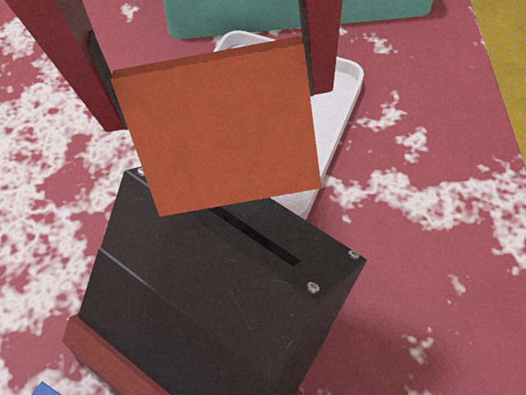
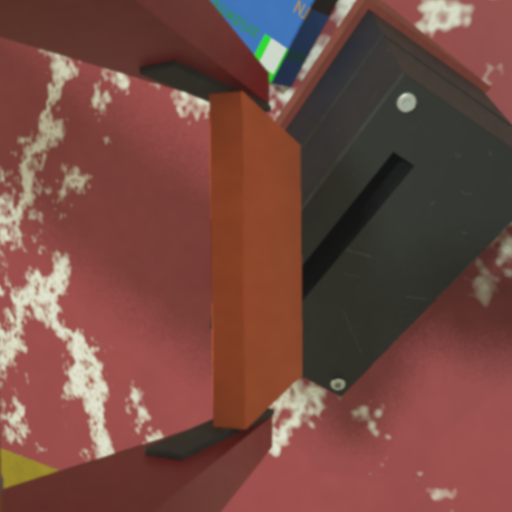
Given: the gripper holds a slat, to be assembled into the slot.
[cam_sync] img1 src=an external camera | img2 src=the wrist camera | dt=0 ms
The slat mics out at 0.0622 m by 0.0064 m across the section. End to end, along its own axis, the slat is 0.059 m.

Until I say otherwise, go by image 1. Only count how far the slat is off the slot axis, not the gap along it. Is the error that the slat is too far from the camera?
No

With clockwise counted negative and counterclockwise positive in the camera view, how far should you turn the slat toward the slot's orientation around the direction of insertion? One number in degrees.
-37.6°

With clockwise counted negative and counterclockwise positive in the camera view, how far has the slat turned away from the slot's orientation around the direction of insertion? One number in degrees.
+37.6°

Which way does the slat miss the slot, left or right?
left

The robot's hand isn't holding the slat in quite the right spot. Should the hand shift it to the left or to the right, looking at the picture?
It should shift it to the right.

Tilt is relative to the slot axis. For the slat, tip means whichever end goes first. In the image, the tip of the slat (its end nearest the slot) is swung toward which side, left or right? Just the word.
right

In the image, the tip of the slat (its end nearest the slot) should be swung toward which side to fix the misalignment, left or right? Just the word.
left

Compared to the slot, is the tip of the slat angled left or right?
Right.

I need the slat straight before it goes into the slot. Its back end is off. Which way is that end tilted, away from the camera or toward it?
Toward the camera.

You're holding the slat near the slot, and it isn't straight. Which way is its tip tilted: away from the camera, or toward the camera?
away

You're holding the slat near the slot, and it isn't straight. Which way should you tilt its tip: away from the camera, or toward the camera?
toward
